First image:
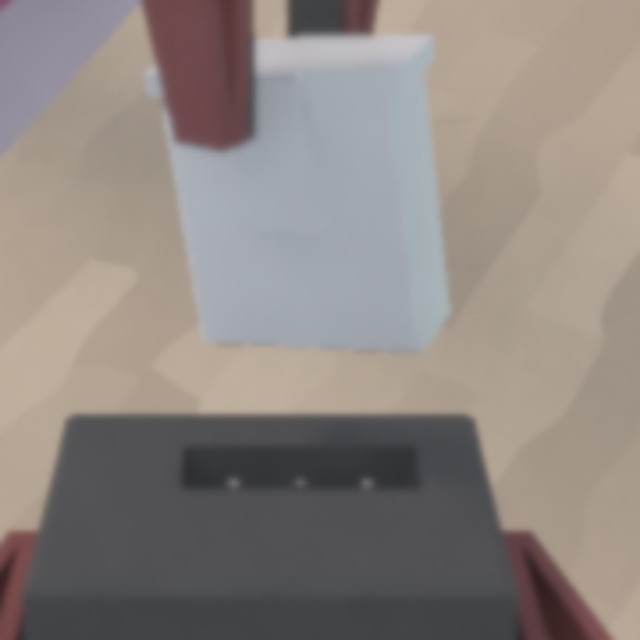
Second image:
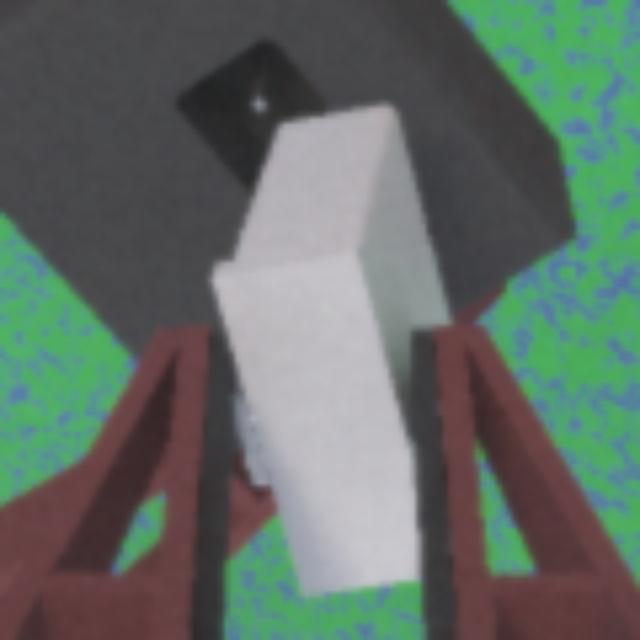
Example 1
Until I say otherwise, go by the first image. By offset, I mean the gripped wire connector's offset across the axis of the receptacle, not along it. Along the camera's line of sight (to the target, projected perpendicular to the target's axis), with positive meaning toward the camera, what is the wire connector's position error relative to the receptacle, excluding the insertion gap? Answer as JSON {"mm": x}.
{"mm": -3.8}
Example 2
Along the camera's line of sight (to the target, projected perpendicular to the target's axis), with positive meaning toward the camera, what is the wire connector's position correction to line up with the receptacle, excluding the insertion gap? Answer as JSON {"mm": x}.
{"mm": 3.8}
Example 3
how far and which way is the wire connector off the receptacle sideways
2.1 mm right
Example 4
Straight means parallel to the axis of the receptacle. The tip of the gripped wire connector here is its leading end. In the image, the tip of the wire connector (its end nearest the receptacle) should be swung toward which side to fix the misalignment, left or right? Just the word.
left
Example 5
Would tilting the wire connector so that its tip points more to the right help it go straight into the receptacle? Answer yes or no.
no
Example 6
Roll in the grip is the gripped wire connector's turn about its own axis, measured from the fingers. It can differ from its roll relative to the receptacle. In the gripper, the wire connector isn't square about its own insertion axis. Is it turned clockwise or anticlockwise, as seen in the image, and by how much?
anticlockwise, 14°
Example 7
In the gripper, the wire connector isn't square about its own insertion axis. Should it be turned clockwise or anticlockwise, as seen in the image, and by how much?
clockwise, 14°
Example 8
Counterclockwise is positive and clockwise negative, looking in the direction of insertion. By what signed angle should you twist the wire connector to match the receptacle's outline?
+22°
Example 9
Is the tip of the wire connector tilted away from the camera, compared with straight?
Yes
